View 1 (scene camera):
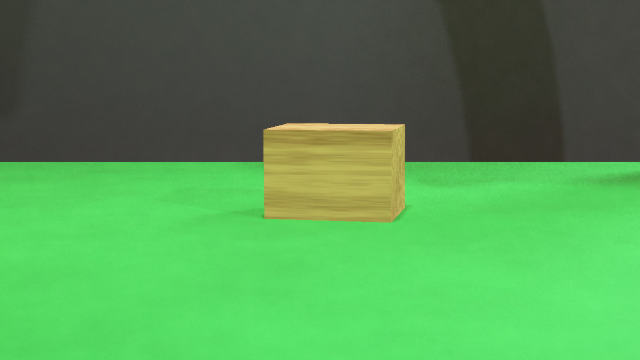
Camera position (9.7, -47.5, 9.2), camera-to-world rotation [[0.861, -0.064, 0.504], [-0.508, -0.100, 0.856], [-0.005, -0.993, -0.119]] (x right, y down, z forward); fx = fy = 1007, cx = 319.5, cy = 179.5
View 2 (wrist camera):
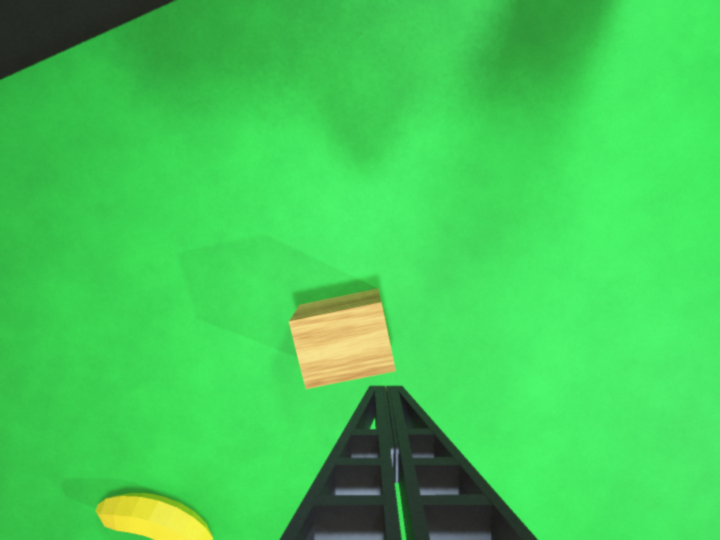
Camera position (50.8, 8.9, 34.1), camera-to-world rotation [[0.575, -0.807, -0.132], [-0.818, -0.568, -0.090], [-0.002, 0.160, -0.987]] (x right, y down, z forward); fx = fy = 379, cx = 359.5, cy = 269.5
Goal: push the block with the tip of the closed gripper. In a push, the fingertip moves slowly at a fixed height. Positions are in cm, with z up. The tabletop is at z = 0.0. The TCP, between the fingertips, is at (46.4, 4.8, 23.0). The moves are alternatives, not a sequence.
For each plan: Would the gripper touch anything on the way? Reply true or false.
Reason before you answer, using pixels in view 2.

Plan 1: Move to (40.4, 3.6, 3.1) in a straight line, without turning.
Path of the gripper's tip: (385, 399) to (341, 345)
Height above the table: 23.0 cm to 3.1 cm
After 18.7 cm, a finger hits the block at (343, 342).
Answer: true

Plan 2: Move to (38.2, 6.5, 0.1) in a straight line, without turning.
Path of the gripper's tip: (385, 399) to (304, 334)
Height above the table: 23.0 cm to 0.1 cm
After 19.0 cm, a finger hits the block at (311, 345).
Answer: true

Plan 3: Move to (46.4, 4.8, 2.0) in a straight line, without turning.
Path of the gripper's tip: (385, 399) to (369, 277)
Height above the table: 23.0 cm to 2.0 cm
Nothing is in the way.
Answer: false
